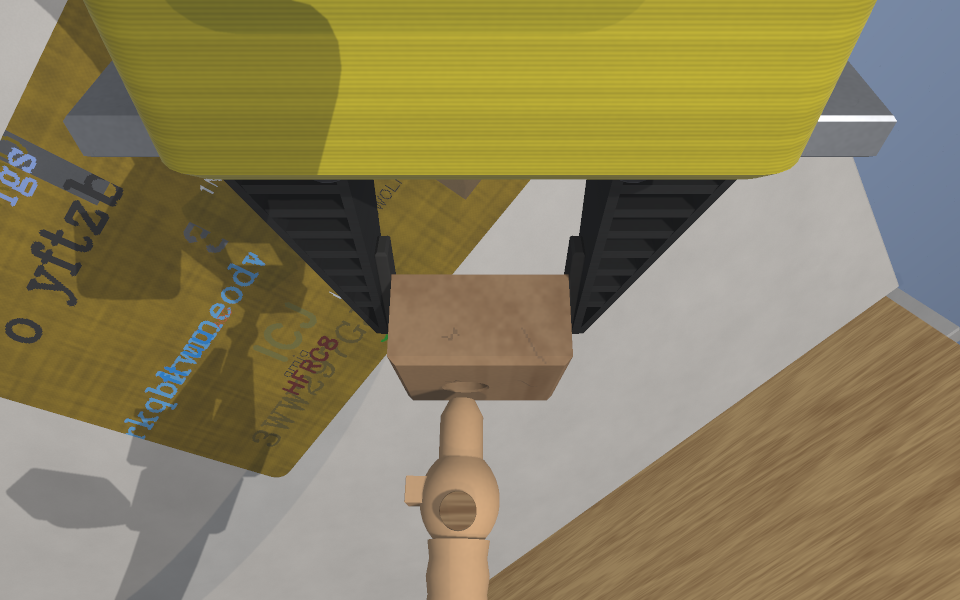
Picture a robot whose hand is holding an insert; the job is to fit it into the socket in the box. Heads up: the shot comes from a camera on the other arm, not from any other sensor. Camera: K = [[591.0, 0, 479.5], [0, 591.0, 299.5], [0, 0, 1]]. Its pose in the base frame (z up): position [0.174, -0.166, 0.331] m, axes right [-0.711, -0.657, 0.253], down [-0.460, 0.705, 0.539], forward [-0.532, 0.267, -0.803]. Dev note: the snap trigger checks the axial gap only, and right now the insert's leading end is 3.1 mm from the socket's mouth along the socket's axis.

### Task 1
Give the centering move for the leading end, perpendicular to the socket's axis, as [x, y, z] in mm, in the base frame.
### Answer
[-1.8, 0.7, -1.1]
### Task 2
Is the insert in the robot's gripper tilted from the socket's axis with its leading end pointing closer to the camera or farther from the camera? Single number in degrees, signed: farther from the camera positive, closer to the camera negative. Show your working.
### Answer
Leading end at [462, 400]
30 mm back along its center line: [457, 577]
If it were straight, that would be at [460, 576]
The difference has a component of 1.0 px closer to the camera
At about 0.47 px/mm, that's 1.0 / 0.47 = 2.1 mm
Its rear end leans asin(2.1 / 30) = 4° that way, so its leading end points farther from the camera
Answer: +4
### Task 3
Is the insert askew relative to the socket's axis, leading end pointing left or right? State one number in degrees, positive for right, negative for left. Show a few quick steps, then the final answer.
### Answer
Leading end at [462, 400]
30 mm back along its center line: [457, 577]
If it were straight, that would be at [460, 576]
The difference has a component of 2.6 px left
At about 5.94 px/mm, that's 2.6 / 5.94 = 0.4 mm
Its rear end leans asin(0.4 / 30) = 1° that way, so its leading end points right
Answer: +1
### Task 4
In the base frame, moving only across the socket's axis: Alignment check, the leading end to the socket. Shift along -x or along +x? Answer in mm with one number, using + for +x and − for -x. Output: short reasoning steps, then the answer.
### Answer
Move right ≈ 0.6 mm, along [-0.73, -0.64, 0.24]
Move farther from the camera ≈ 2.2 mm, along [-0.64, 0.52, -0.56]
x: 0.6 × -0.73 + 2.2 × -0.64 = -1.8 mm
Answer: -1.8
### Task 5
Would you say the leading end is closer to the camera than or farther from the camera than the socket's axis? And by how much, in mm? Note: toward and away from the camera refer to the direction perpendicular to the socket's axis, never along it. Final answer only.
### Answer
closer, 2.2 mm
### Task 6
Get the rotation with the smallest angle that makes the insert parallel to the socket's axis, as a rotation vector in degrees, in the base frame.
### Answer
[-3, -3, 1]
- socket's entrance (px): [465, 387]
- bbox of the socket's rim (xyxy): [443, 382, 487, 391]
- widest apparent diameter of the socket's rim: 43 px
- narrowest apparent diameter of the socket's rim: 10 px
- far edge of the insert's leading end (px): [462, 404]
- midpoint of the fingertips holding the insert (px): [455, 587]
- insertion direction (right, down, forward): [0.00, -0.93, 0.36]
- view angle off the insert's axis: 75°
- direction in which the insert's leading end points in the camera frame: [0.01, -0.90, 0.43]
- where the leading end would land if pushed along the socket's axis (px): [462, 384]
